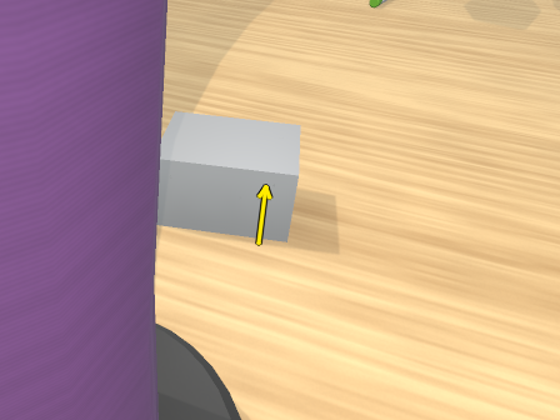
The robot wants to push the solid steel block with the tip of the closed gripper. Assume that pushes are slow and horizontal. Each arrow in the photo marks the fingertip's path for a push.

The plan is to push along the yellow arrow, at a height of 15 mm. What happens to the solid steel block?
It slides, and turns counterclockwise by about 30° (seen from above).
